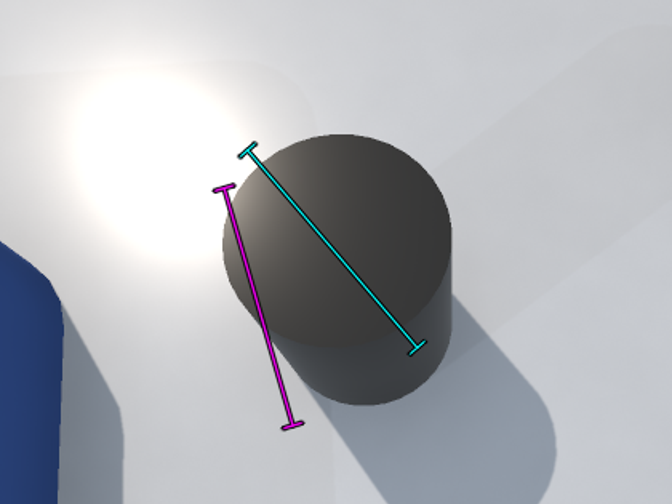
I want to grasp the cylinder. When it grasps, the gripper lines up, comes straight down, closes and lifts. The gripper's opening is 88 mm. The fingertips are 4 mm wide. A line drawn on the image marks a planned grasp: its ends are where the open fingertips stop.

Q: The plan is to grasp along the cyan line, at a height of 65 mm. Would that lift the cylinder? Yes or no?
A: Yes
